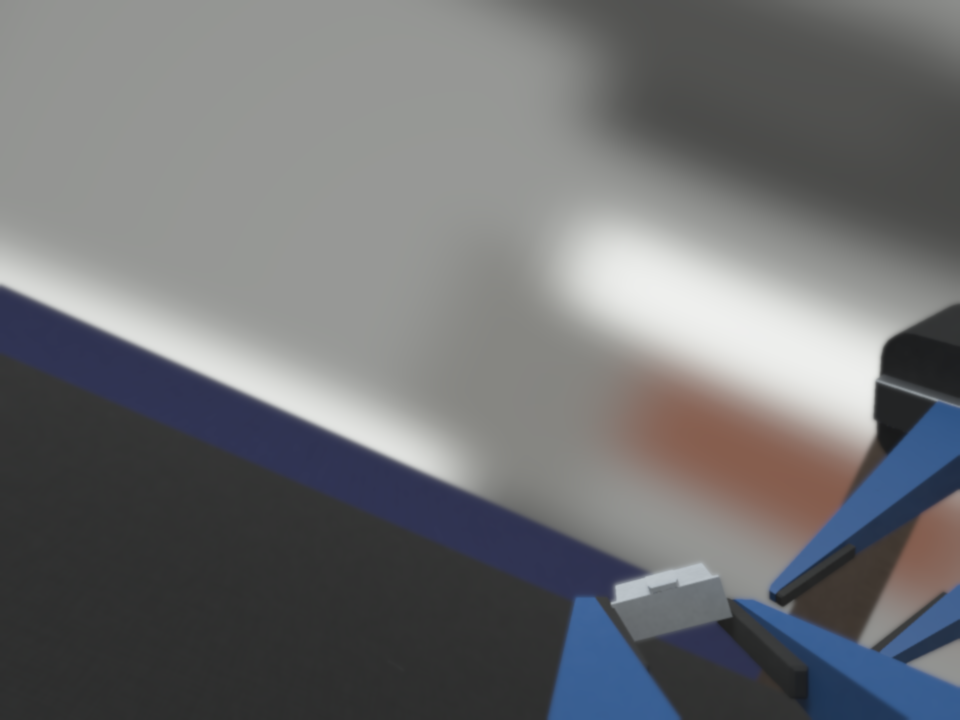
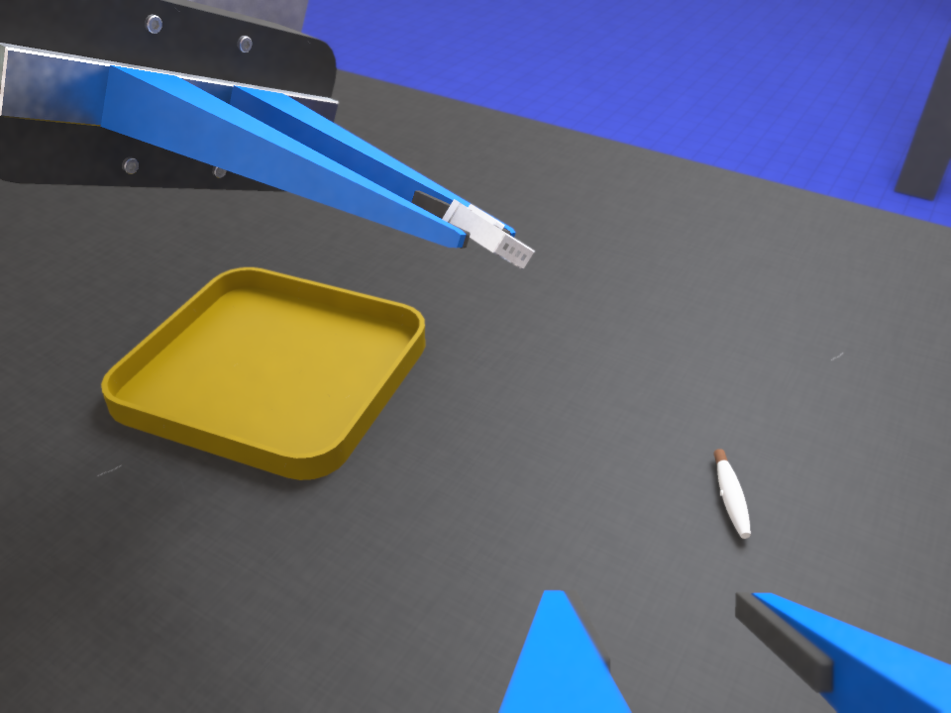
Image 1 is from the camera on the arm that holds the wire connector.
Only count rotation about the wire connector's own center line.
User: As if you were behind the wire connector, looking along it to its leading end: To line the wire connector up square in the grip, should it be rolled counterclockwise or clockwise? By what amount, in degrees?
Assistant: clockwise, 17 degrees

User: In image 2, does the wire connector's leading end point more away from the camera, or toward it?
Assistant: toward

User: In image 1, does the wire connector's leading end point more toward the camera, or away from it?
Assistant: away
